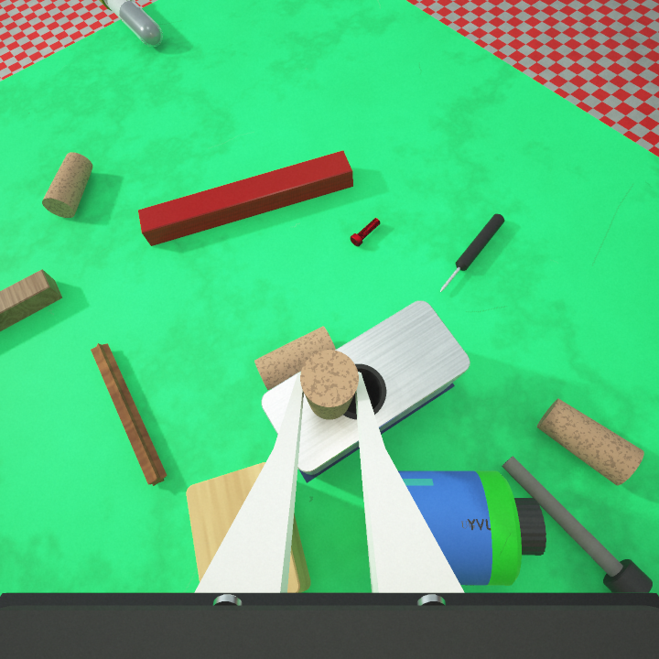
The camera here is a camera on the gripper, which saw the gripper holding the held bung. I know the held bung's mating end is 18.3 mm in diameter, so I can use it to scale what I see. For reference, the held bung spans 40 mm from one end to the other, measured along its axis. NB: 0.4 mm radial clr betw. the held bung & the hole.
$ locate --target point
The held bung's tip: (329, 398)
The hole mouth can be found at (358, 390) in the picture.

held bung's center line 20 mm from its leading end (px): (329, 389)
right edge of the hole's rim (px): (381, 390)
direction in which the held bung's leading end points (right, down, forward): [0.00, 0.31, 0.95]
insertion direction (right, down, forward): [0.00, 0.31, 0.95]
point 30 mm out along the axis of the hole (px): (363, 374)
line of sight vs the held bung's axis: 10 deg

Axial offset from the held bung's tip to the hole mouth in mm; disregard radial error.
Can't tell exactly from nearly end-on: about 0 to 19 mm. A side view would help.
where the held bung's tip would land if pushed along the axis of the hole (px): (329, 399)

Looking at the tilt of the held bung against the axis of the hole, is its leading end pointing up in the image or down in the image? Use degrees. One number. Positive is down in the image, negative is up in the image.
0

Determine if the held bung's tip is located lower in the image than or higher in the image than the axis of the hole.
lower

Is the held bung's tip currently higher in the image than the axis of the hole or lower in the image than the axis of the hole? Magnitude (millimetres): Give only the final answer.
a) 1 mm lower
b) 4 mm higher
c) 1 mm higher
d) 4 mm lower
d

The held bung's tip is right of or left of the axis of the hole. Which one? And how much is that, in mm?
12 mm left

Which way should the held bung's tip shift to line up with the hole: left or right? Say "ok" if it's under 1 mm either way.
right
